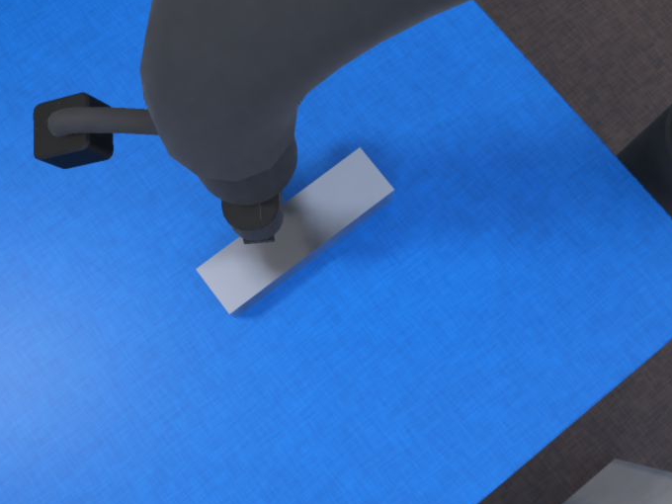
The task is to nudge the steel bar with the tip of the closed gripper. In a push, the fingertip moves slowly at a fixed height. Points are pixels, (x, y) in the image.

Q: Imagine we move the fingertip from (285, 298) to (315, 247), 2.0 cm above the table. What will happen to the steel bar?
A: It slides along with almost no turn.
